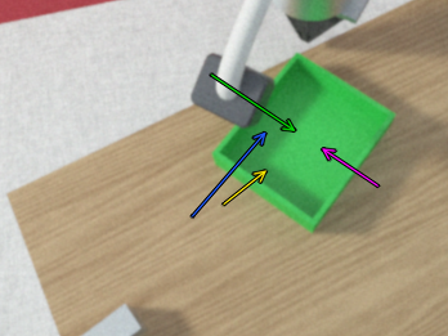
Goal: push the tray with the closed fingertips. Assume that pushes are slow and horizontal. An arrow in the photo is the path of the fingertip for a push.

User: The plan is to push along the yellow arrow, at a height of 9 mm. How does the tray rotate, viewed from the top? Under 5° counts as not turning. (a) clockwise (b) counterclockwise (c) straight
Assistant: c
